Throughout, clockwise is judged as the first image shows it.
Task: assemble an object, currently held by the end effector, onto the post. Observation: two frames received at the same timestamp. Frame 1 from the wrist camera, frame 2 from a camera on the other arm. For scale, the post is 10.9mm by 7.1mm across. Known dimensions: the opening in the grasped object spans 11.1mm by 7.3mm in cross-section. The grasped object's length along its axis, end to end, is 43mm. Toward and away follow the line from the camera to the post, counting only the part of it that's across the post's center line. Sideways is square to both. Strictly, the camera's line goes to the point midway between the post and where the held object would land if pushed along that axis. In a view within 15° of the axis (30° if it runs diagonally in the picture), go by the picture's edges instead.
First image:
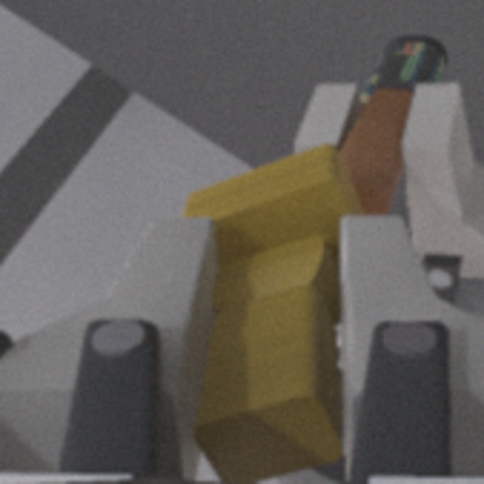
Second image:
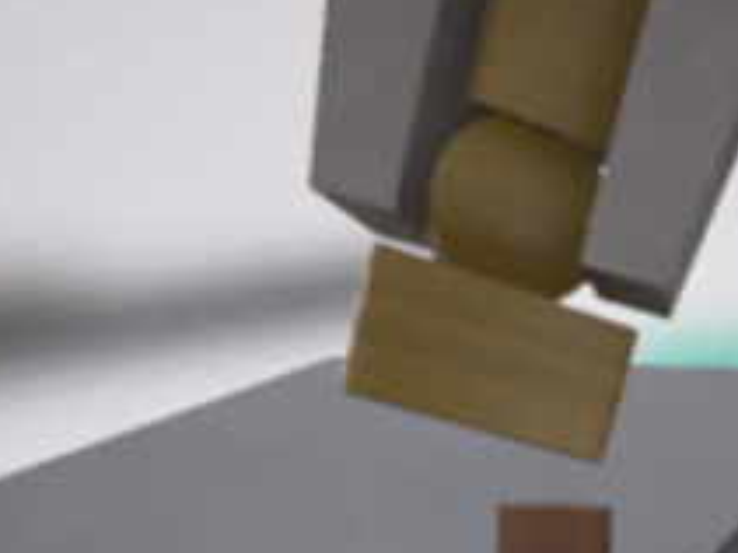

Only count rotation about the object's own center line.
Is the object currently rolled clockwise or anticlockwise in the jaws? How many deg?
Anticlockwise, 21°
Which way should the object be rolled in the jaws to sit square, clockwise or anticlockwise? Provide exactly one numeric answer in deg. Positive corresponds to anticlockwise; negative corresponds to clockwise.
-21
